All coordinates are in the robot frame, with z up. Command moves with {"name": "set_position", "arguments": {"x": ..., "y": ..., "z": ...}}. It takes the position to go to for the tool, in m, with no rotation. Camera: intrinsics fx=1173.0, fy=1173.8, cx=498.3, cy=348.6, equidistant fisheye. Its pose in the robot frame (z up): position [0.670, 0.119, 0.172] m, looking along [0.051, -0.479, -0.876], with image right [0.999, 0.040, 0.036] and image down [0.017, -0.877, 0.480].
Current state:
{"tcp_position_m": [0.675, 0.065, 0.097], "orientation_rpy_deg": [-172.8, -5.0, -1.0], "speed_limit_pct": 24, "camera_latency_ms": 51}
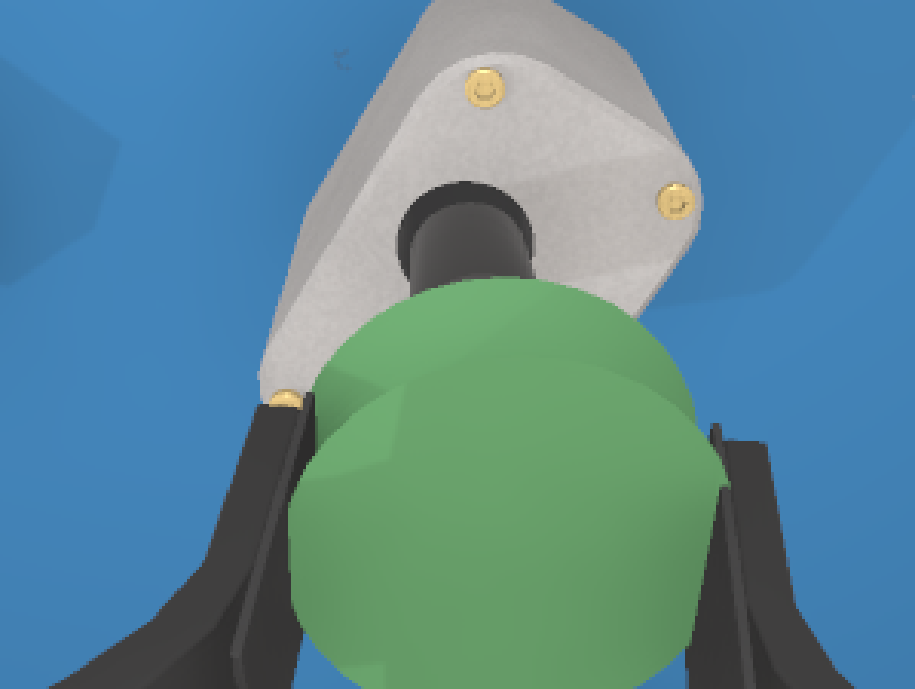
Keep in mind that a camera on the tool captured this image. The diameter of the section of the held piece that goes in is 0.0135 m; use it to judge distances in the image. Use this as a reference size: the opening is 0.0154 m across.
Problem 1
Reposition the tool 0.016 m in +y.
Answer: {"name": "set_position", "arguments": {"x": 0.675, "y": 0.081, "z": 0.097}}
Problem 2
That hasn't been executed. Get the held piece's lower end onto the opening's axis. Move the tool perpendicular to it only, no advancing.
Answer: {"name": "set_position", "arguments": {"x": 0.675, "y": 0.065, "z": 0.097}}
